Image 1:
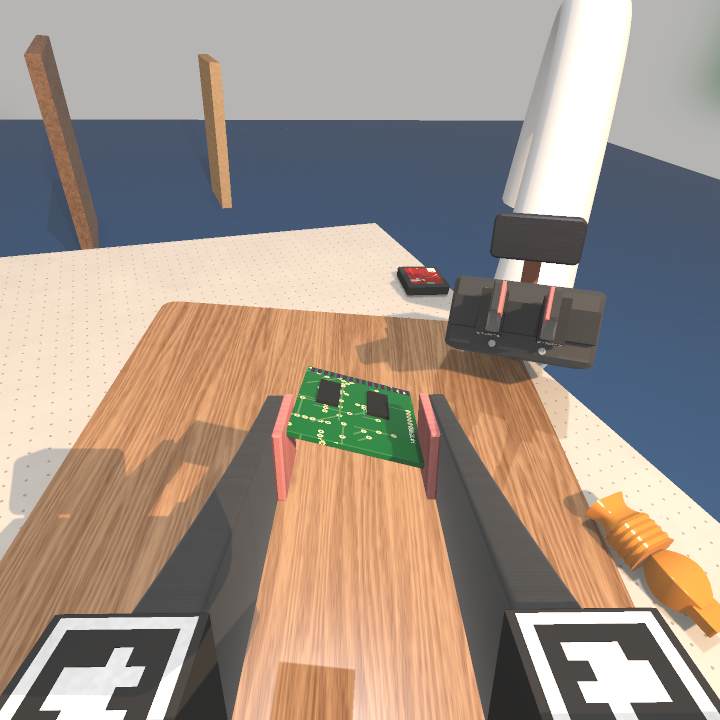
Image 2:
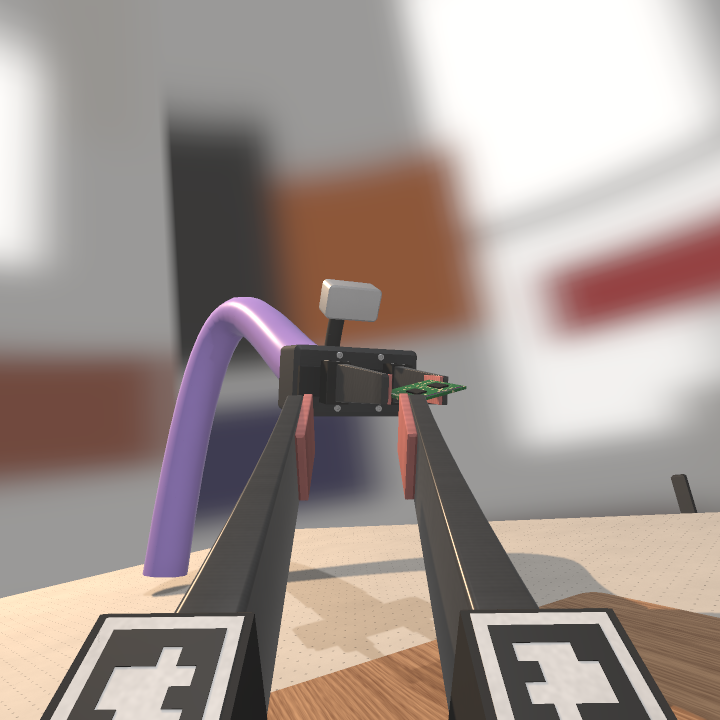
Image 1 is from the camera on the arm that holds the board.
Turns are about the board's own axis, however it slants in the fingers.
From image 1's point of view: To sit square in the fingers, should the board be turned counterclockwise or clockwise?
Counterclockwise
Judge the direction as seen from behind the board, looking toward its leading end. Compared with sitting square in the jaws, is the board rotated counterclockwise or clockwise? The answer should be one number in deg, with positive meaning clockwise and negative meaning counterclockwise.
15
